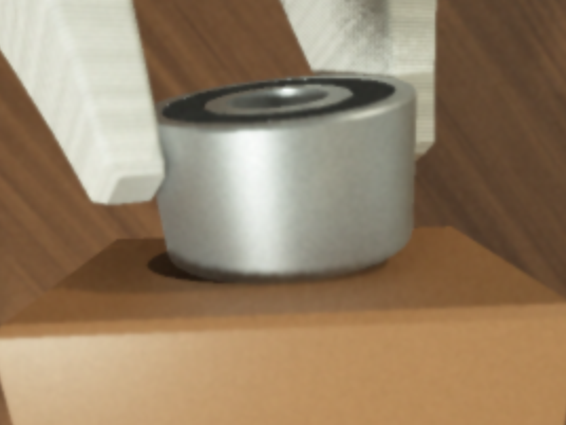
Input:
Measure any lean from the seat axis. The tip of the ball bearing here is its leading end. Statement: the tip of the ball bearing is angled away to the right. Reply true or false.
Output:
true
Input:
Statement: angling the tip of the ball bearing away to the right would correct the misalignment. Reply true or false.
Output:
false
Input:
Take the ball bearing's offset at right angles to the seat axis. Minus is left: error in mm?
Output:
3 mm
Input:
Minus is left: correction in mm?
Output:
-3 mm
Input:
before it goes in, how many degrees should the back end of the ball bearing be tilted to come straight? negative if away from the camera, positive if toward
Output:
-9.6°
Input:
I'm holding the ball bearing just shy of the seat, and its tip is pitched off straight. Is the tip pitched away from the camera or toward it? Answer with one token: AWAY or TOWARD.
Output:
AWAY
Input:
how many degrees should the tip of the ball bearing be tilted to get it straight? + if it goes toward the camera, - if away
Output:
+9.6°
